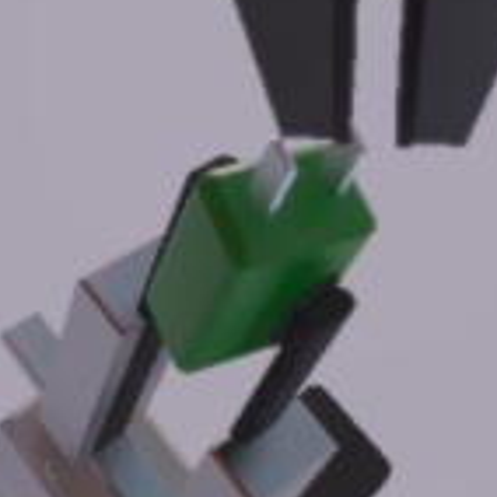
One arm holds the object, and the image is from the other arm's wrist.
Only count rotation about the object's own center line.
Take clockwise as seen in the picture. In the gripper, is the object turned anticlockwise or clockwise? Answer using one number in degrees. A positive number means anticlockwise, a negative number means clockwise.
-15.6
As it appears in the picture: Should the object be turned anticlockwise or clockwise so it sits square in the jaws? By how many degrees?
anticlockwise, 15.6°
